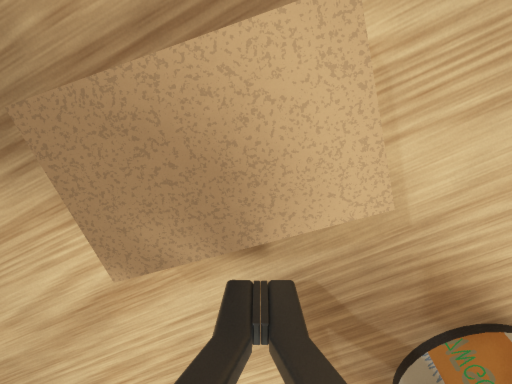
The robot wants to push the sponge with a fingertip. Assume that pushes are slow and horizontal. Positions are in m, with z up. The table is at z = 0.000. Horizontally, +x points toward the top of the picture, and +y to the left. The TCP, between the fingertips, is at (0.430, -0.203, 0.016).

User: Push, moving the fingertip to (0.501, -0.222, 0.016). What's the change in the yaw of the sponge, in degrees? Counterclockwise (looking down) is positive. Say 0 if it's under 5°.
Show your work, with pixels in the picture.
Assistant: The push goes from (260, 289) to (332, 83).
In the picture, it goes mostly up.
The center of mass is at (217, 148).
The push's line passes right of the center of mass.
Pushing up, right of the center of mass, turns it counterclockwise.
Answer: 39
